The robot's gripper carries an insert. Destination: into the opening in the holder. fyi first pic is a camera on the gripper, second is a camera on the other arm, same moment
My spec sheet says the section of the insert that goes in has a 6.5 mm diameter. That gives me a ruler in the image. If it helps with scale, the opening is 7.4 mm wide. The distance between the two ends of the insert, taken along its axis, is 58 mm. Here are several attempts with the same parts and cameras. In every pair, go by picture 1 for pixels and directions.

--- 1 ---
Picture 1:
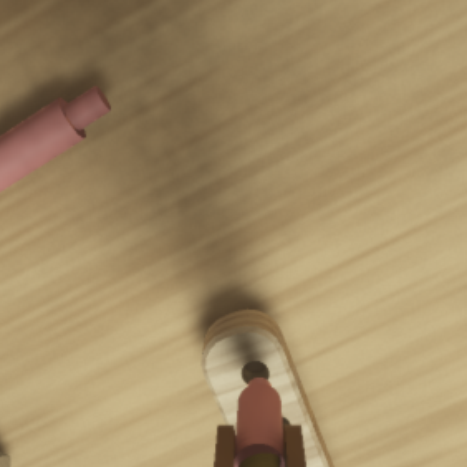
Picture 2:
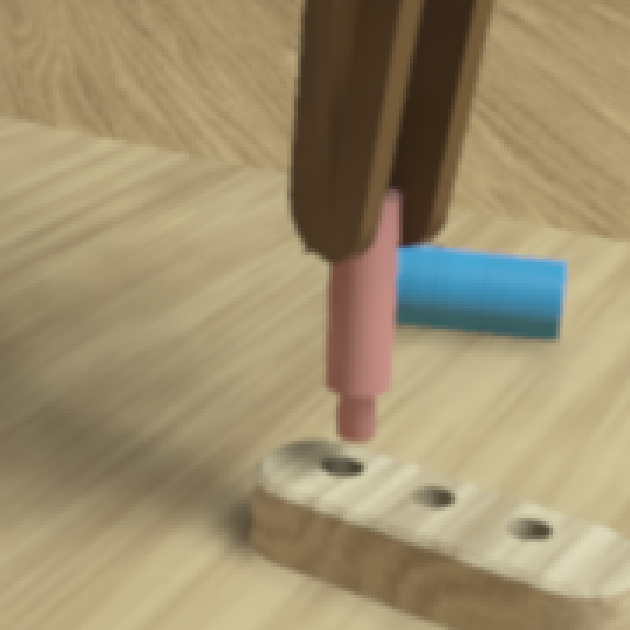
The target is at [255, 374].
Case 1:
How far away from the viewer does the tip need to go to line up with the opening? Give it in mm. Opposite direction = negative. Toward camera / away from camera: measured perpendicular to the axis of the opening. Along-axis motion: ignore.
-1.3
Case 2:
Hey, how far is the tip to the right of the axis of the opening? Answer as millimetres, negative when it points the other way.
+1.1
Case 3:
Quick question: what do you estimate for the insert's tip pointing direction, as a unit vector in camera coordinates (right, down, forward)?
[0.01, -0.39, 0.92]

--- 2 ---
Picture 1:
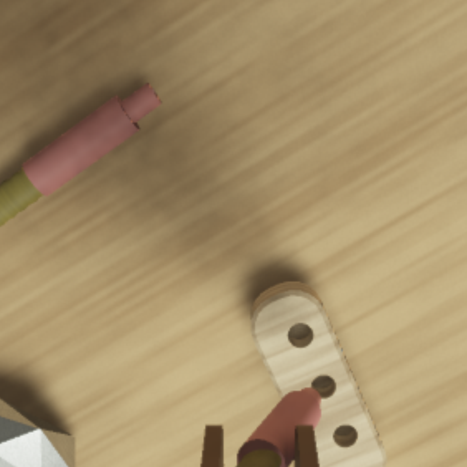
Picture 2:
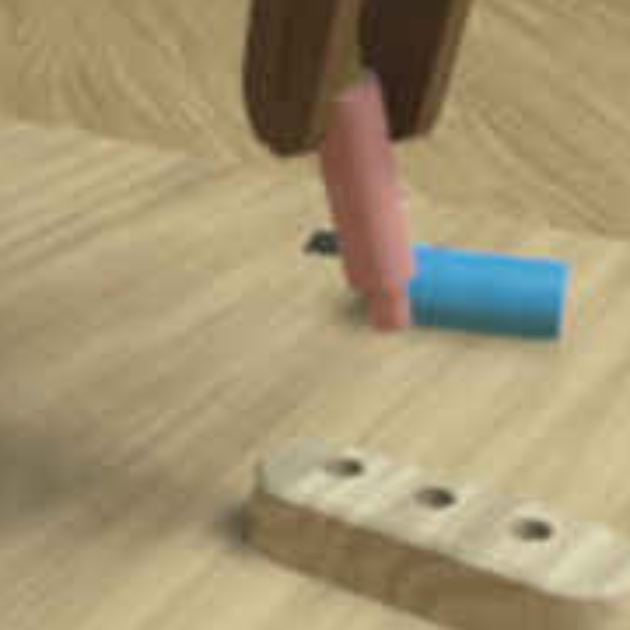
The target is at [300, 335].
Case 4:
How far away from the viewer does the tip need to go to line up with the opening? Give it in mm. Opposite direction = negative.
-8.7
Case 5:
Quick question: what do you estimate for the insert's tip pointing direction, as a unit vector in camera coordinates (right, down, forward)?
[0.31, -0.31, 0.90]

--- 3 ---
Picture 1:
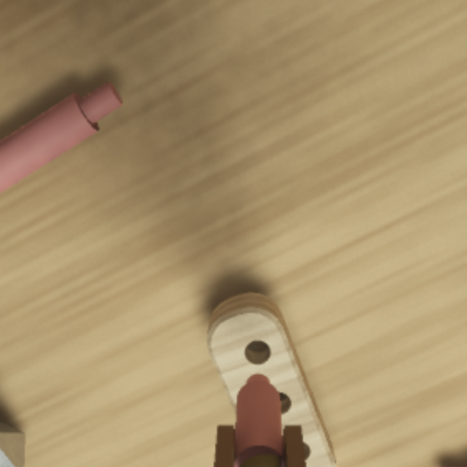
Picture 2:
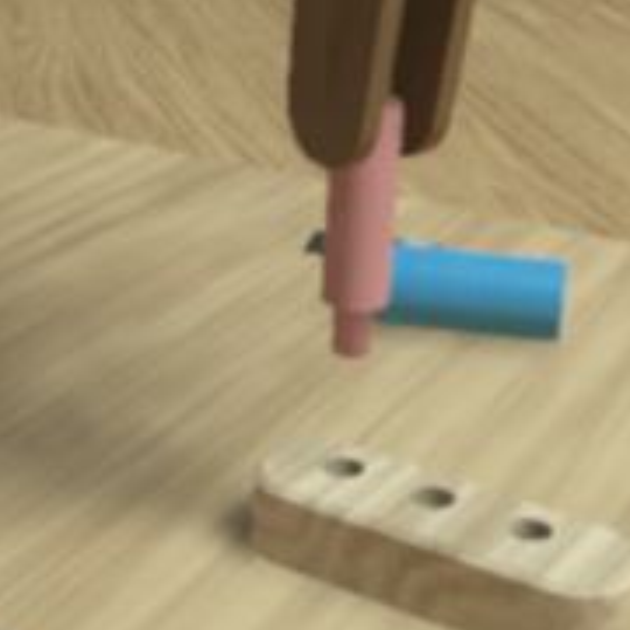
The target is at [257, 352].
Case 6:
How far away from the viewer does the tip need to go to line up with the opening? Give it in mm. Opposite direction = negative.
0.0
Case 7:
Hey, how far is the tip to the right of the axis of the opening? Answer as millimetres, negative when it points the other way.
0.0
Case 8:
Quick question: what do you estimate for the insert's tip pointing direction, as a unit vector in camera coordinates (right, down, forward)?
[0.00, -0.43, 0.90]
